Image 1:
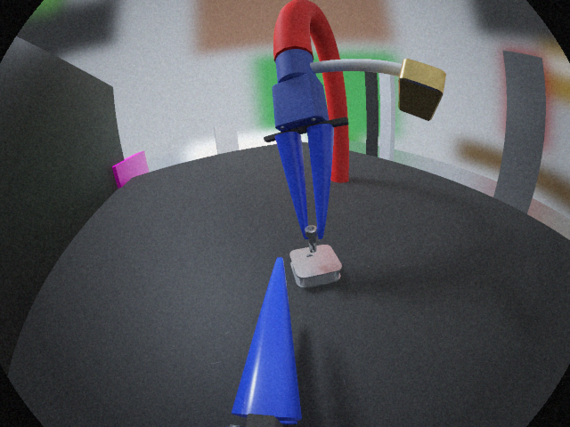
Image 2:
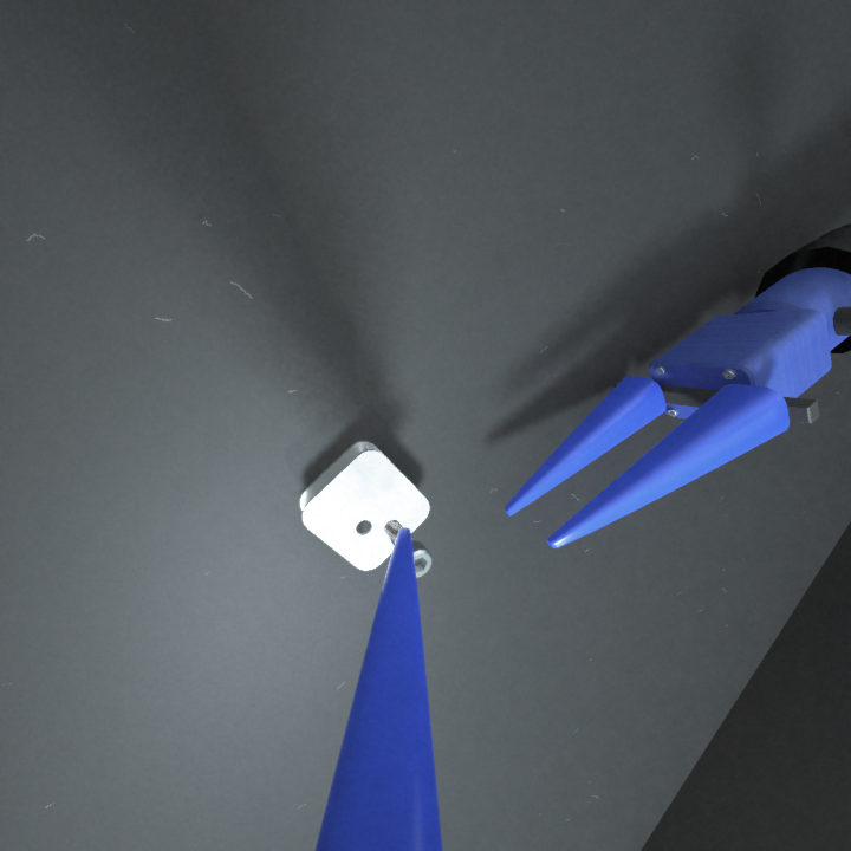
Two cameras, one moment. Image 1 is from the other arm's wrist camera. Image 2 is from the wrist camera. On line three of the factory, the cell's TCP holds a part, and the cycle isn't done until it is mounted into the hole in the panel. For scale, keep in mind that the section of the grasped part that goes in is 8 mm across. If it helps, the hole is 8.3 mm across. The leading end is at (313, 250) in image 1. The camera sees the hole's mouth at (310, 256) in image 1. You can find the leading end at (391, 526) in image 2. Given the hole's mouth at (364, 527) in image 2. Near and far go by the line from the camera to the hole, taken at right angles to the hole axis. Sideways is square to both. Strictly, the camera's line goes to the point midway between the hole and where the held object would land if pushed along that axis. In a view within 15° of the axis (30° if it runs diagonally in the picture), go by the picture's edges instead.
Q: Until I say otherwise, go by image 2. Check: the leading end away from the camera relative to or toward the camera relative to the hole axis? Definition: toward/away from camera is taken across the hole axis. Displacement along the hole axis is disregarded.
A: toward

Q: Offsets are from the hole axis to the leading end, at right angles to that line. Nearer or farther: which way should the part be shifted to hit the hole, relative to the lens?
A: Farther

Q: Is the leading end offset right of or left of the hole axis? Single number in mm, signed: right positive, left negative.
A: 11

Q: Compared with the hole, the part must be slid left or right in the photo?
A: Left

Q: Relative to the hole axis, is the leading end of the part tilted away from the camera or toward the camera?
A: toward

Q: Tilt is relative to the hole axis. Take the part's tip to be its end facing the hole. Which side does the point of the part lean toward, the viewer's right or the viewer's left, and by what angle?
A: The viewer's left, 3°

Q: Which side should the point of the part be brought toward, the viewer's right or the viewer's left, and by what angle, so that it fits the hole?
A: The viewer's right, 3°
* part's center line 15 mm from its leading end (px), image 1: (312, 239)
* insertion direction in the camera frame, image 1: [0.07, 0.88, 0.46]
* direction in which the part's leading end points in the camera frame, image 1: [0.15, 0.86, 0.49]
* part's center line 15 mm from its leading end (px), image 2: (404, 545)
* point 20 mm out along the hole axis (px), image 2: (374, 549)
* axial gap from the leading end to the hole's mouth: 17 mm
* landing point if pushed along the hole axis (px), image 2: (381, 510)
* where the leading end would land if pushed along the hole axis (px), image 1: (313, 262)

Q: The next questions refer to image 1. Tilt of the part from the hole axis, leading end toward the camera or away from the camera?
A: away
